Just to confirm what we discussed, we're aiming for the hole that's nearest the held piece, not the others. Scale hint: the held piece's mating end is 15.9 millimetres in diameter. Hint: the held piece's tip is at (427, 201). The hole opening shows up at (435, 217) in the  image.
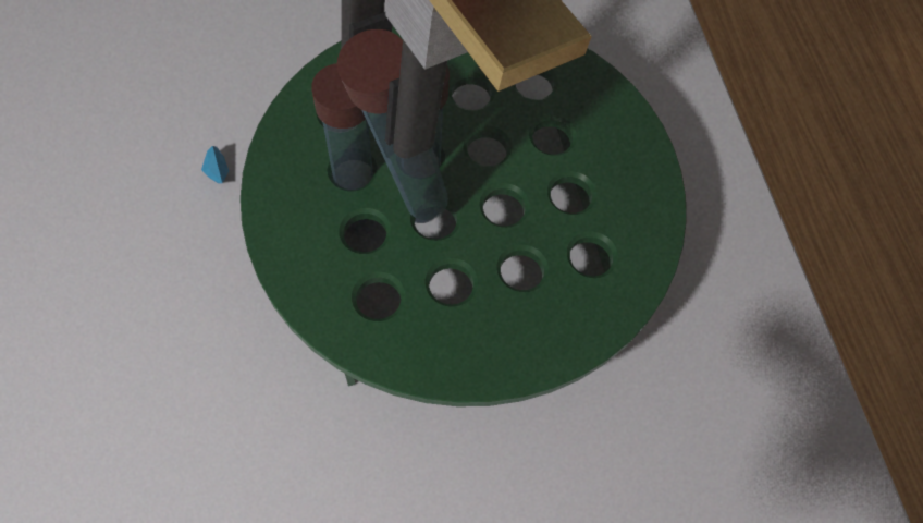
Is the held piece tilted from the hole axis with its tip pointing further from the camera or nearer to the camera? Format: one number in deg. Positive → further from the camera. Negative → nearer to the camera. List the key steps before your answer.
Tip at (427, 201)
50 mm back along its center line: (403, 140)
If it were straight, that would be at (429, 124)
The difference has a component of 15.3 px nearer to the camera
At about 2.67 px/mm, that's 15.3 / 2.67 = 5.7 mm
Its top leans asin(5.7 / 50) = 7° that way, so its tip points further from the camera
So: 7

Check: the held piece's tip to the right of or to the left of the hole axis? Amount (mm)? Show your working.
Tip at (427, 201), hole at (435, 217)
Gap along the axis ≈ 10.8 mm
Pushed straight in, it lands at (427, 214)
Its miss has a component of 8.6 px to the left
Scale that way ≈ 2.6 px/mm
Offset = 8.6 / 2.6 = 3.3 mm
So: 3.3 mm left

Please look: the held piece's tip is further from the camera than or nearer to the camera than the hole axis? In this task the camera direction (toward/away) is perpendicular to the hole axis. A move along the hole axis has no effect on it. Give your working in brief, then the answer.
Tip at (427, 201), hole at (435, 217)
Gap along the axis ≈ 10.8 mm
Pushed straight in, it lands at (427, 214)
Its miss has a component of 2.4 px further from the camera
Scale that way ≈ 2.3 px/mm
Offset = 2.4 / 2.3 = 1.0 mm
So: Further

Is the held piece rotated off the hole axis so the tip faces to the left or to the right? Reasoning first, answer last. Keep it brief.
Tip at (427, 201)
50 mm back along its center line: (403, 140)
If it were straight, that would be at (429, 124)
The difference has a component of 24.7 px to the left
At about 3.18 px/mm, that's 24.7 / 3.18 = 7.8 mm
Its top leans asin(7.8 / 50) = 9° that way, so its tip points to the right
So: Right

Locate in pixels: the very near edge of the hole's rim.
(435, 236)

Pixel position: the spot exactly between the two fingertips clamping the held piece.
(386, 108)

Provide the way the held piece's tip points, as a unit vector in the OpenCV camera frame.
[0.11, 0.31, 0.94]

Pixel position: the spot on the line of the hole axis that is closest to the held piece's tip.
(436, 204)

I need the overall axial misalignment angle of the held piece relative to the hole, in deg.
11
